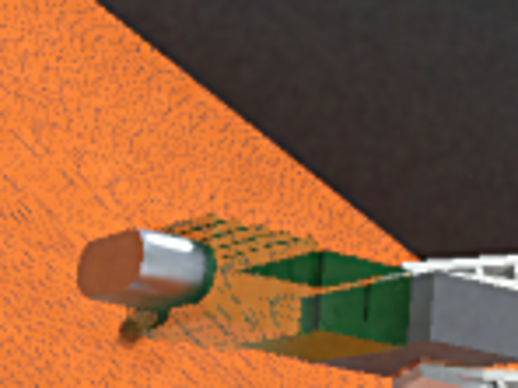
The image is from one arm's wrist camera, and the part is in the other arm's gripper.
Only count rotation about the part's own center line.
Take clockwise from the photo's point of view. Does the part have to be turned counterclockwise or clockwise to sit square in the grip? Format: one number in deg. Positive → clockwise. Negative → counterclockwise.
-17
